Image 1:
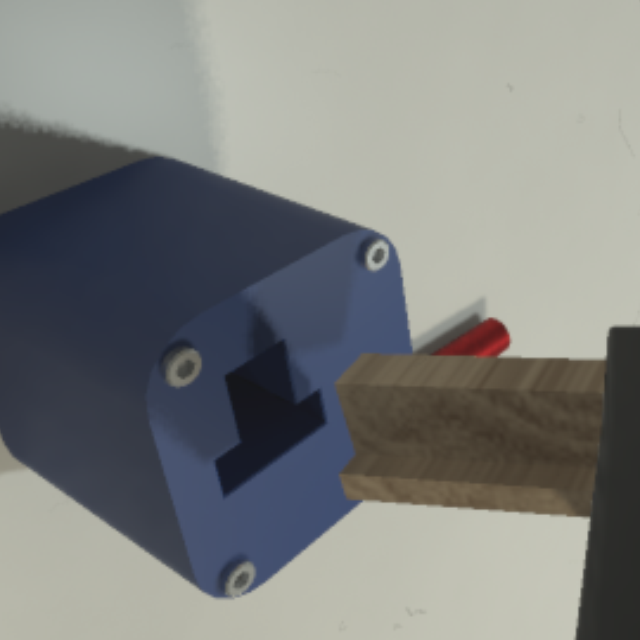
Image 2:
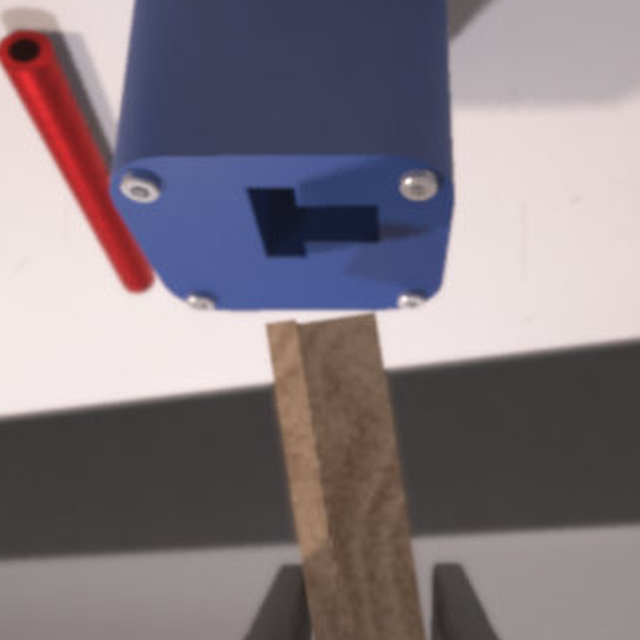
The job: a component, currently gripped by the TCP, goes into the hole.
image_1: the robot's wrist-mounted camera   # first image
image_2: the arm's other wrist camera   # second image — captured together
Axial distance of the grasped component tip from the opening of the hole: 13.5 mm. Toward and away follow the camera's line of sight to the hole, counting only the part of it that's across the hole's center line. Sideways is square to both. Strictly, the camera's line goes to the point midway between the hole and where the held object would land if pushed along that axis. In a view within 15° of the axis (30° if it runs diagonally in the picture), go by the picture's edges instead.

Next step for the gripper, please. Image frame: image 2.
Tilt the component's back end 10 degrees left and 17 degrees closer to the camera, pivoting on its tip. Move the component 0.0011 m left and 0.0060 m closer to the camera. Then slide it straight in.
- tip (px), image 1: (362, 415)
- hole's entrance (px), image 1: (267, 409)
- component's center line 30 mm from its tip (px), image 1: (555, 424)
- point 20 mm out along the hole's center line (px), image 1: (362, 460)
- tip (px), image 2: (323, 323)
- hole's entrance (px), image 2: (318, 225)
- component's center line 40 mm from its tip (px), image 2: (362, 578)
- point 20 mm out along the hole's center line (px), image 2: (315, 345)
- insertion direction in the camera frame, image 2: [-0.01, -0.95, 0.31]
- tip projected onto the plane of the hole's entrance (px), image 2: (324, 247)
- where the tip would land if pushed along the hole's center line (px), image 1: (299, 384)
